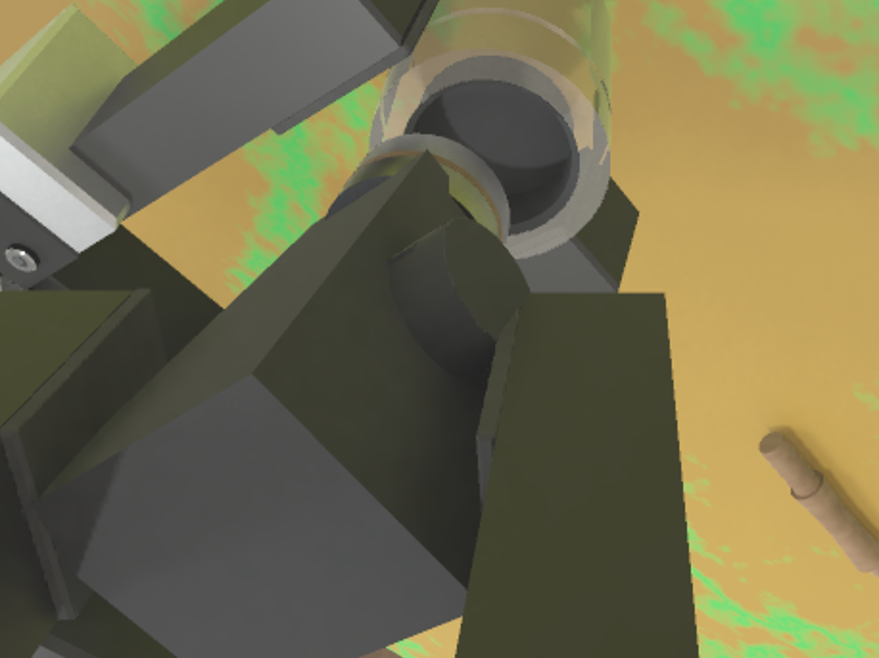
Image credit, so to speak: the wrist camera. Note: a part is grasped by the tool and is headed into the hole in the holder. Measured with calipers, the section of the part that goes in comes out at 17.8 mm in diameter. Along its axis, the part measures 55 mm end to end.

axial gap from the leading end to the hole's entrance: 13.5 mm
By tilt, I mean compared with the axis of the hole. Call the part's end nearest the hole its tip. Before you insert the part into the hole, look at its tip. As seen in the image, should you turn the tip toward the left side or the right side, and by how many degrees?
The left side, 8 degrees
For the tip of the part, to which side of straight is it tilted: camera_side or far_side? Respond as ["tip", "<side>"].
["tip", "far_side"]
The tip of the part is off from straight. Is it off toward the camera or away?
away
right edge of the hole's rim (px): x=569, y=179
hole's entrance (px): x=490, y=162
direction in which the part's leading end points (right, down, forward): [0.13, -0.62, 0.78]
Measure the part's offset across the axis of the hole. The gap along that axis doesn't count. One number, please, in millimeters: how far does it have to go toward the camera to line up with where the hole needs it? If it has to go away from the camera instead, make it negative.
-1.4 mm
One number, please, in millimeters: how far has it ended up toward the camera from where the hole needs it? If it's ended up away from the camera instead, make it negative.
+1.4 mm
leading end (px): x=432, y=206
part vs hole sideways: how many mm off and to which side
5.6 mm, left
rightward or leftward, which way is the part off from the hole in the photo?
leftward
